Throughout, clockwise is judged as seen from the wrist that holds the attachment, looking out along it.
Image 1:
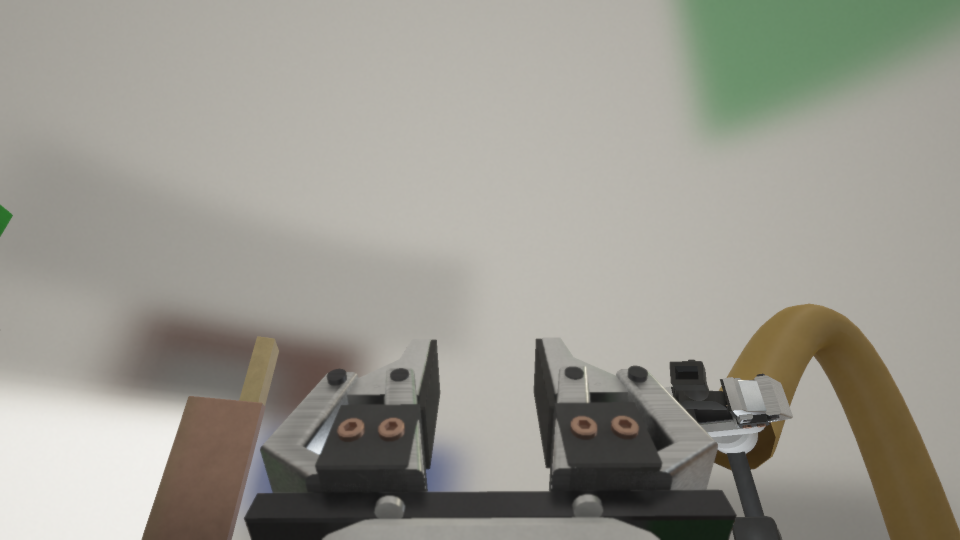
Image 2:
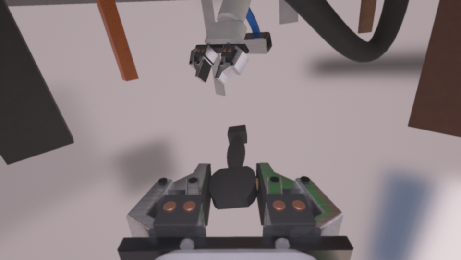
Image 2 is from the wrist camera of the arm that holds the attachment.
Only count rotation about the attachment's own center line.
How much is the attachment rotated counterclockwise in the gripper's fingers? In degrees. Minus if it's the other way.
9
